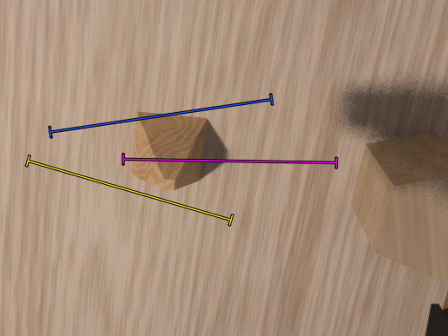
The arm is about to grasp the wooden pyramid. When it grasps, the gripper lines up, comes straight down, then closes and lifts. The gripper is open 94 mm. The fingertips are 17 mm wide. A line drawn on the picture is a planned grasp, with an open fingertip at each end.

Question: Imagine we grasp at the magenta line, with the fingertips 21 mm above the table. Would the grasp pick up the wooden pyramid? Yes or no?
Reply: Yes
